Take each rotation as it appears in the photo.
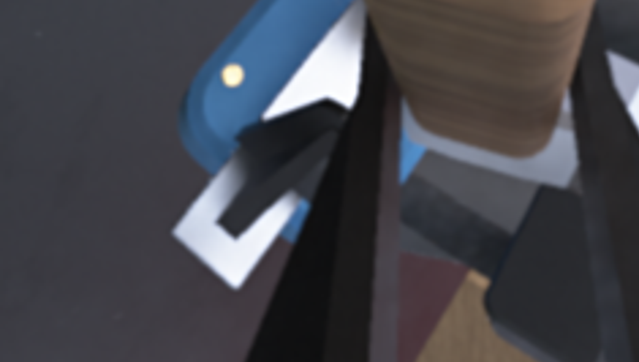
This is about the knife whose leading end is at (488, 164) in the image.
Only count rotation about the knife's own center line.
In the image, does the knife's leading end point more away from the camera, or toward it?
away
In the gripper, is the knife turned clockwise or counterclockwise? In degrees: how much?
17° clockwise
